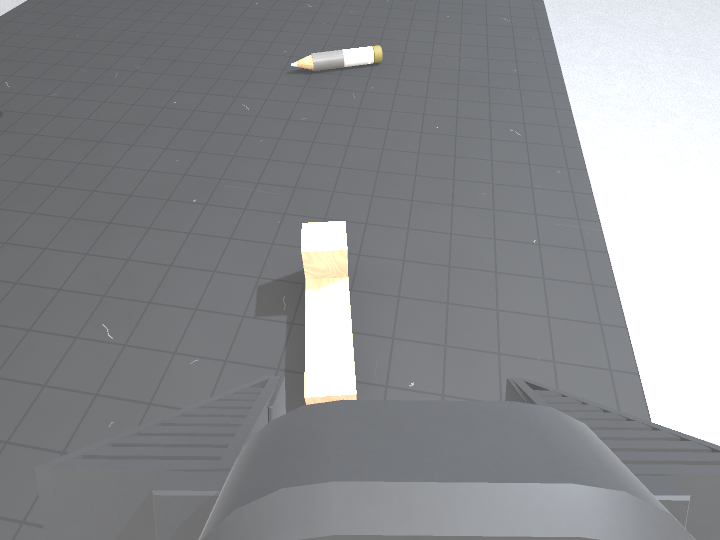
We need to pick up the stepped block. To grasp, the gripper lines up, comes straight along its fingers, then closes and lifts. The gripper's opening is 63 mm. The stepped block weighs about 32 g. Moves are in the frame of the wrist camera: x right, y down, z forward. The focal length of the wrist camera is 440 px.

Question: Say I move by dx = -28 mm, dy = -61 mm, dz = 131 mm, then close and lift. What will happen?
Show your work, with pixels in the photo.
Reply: Open fingertips: [276, 229] and [383, 229]
Their height above the table: 36 mm
Way in: clear.
The fingers overlap it by 15 mm from their tips.
Width at the pads: 25 mm
Once gripped, the pads press on it head-on.
Weight: about 32 g
Center of mass: [327, 303]
The pads can hold that.
Answer: It's held firmly, and lifts cleanly.

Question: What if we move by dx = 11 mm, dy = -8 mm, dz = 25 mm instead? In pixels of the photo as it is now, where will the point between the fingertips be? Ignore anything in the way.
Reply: [421, 356]

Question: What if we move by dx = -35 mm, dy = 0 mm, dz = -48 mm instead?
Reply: [219, 480]

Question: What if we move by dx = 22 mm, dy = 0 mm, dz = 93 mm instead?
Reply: [423, 344]

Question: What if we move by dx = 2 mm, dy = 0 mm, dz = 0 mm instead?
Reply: [403, 399]
